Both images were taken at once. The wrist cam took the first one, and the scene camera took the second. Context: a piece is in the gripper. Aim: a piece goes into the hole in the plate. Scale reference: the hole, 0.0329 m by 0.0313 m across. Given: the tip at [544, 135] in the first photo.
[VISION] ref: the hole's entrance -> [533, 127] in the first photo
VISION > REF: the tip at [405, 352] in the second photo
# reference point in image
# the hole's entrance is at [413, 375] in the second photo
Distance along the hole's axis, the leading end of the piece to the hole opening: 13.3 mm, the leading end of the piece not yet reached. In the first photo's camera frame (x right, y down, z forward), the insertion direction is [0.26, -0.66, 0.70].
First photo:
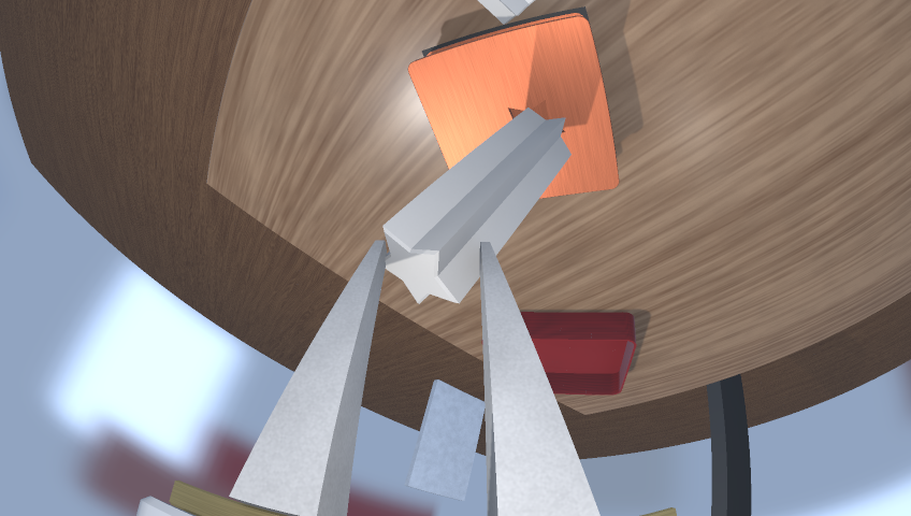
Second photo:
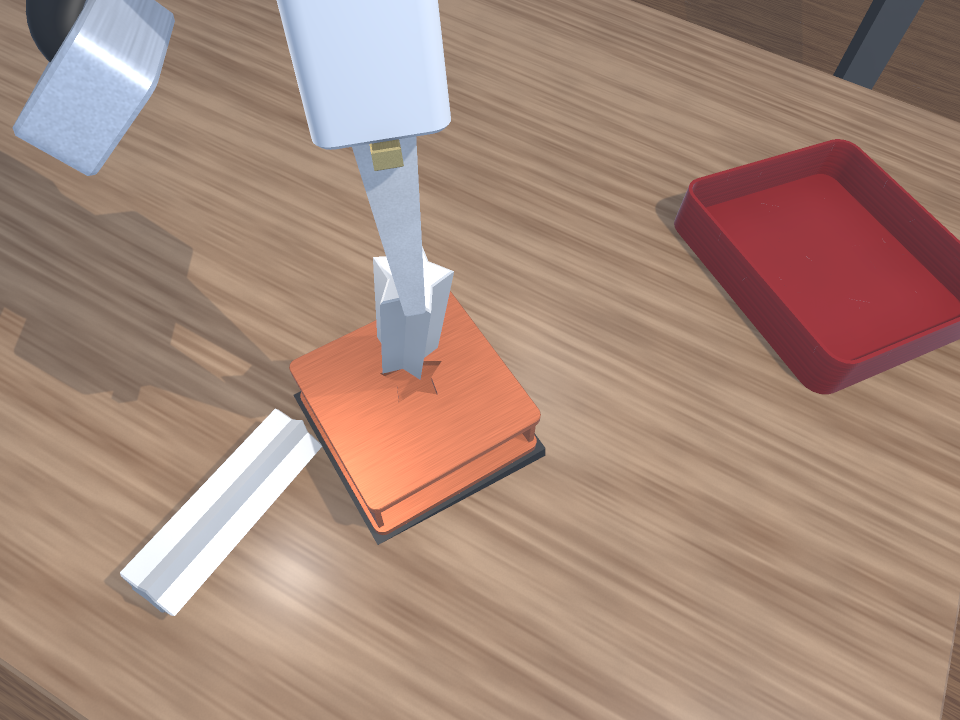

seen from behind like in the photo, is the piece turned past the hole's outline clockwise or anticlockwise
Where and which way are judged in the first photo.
clockwise
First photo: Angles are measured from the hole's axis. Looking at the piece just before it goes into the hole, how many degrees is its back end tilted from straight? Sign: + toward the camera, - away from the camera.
-3°
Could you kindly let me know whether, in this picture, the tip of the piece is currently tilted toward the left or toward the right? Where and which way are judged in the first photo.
The tip is tilted toward the right.
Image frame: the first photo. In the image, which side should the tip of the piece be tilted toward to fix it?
Left
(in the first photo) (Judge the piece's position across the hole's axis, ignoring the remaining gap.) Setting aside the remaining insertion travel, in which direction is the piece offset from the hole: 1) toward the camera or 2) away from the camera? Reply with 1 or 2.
1
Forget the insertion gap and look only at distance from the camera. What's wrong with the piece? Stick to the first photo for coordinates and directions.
Too close to the camera.
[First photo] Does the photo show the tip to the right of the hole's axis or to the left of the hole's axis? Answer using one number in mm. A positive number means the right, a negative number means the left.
6.2
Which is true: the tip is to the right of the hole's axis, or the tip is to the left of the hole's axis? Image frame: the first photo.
Right
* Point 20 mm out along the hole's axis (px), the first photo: [530, 142]
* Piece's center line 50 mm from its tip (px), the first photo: [499, 181]
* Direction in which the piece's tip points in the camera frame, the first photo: [0.53, -0.61, 0.58]
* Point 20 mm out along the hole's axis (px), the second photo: [410, 354]
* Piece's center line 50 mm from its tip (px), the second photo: [408, 321]
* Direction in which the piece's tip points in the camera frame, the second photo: [-0.11, 0.26, 0.96]
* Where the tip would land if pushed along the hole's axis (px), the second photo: [407, 366]
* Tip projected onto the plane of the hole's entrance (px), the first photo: [545, 126]
